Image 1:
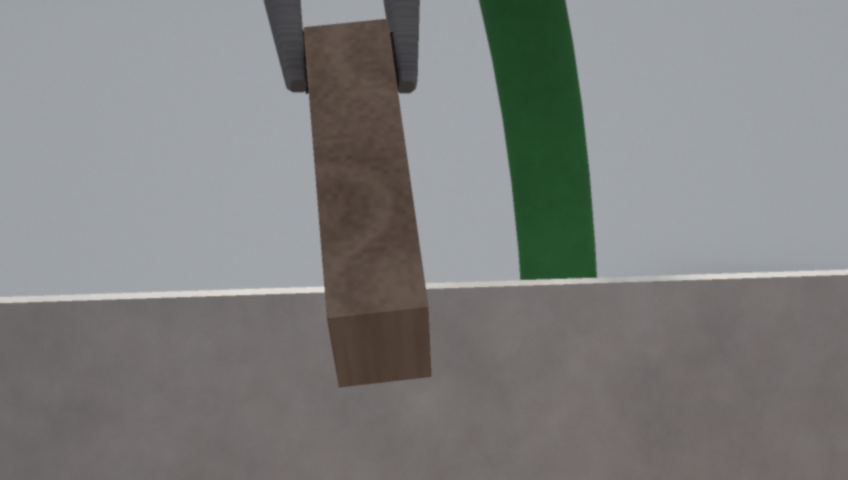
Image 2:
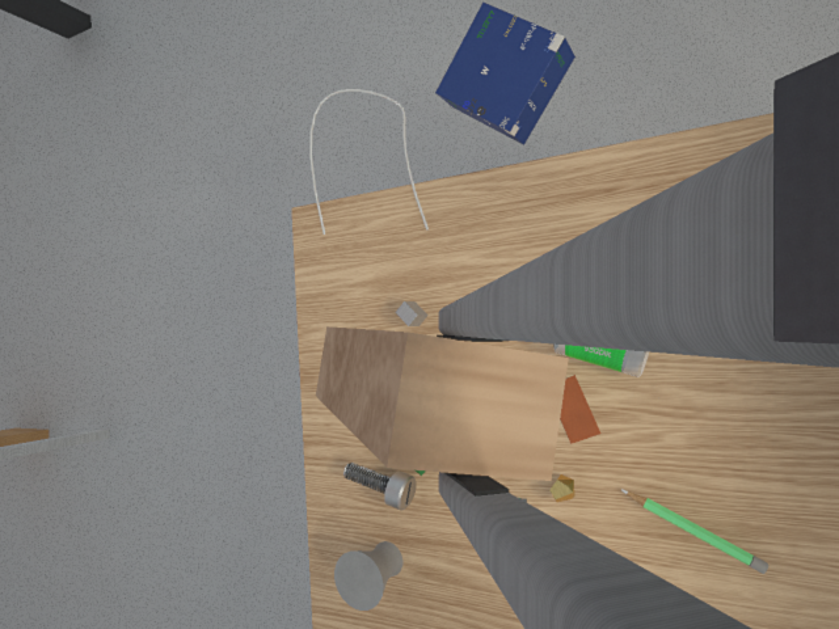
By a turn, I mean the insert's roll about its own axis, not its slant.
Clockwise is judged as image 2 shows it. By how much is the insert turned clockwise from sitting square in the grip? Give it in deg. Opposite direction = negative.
9
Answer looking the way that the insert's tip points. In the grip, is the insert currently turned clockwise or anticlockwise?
clockwise
